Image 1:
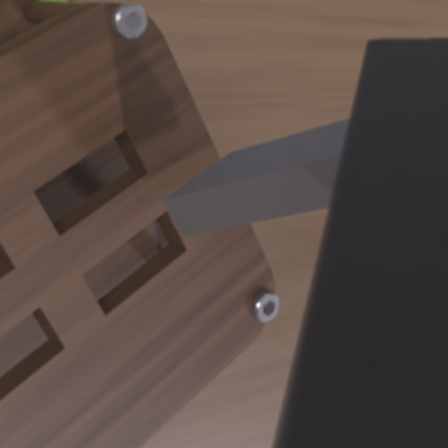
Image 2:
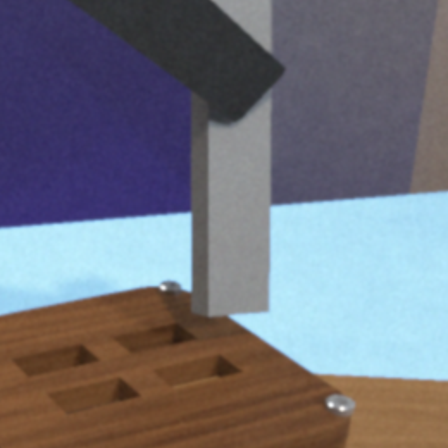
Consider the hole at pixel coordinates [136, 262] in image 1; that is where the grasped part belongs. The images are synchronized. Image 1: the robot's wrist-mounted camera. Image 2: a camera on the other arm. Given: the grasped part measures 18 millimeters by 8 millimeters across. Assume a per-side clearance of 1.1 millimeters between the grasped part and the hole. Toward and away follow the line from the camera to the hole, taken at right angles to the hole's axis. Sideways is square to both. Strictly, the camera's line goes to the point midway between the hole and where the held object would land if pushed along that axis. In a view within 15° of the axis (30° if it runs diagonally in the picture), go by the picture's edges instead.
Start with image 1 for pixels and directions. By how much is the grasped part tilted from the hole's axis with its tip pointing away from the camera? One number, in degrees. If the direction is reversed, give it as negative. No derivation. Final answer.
9
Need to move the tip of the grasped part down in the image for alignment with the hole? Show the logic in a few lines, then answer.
Tip at [207, 193], hole at [136, 262]
Gap along the axis ≈ 9.4 mm
Pushed straight in, it lands at [179, 185]
Its miss has a component of 86.3 px up in the image
Scale that way ≈ 5.26 px/mm
Offset = 86.3 / 5.26 = 16.4 mm
Answer: yes
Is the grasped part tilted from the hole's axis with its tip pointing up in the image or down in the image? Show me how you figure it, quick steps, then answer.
Tip at [207, 193]
30 mm back along its center line: [304, 169]
If it were straight, that would be at [313, 221]
The difference has a component of 46.2 px up in the image
At about 5.88 px/mm, that's 46.2 / 5.88 = 7.9 mm
Its tail end leans asin(7.9 / 30) = 15° that way, so its tip points down in the image
Answer: down
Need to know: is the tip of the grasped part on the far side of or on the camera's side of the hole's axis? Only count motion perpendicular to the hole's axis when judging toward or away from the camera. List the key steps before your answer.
Image 1: tip at [207, 193], hole at [136, 262]
Image 2: tip at [230, 312], hole at [197, 370]
Let g be the gap along the axis, d the offset away from image 1's camera, and s the offset downward in image 1
s ≈ -16.4 mm
In image 1 it looks 6.7 mm out along the axis: 0.58 g + 0.82 d + 0.06 s = 6.7
In image 2 it looks 15.4 mm out along the axis: 0.88 g - 0.12 d - 0.46 s = 15.4
Solving: g = 9.3 mm, d = 2.8 mm
Answer: far side
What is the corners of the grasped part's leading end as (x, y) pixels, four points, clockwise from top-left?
[161, 200], [230, 152], [250, 186], [183, 236]
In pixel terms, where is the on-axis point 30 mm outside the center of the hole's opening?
[233, 298]
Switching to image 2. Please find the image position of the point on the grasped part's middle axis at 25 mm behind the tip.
[230, 213]
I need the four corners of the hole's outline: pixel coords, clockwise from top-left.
[151, 369], [219, 354], [243, 371], [174, 388]
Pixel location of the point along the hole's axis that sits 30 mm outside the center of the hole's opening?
[206, 257]
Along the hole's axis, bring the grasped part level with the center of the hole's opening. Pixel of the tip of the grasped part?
[227, 345]
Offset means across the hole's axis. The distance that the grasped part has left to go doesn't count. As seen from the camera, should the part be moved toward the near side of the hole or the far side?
near
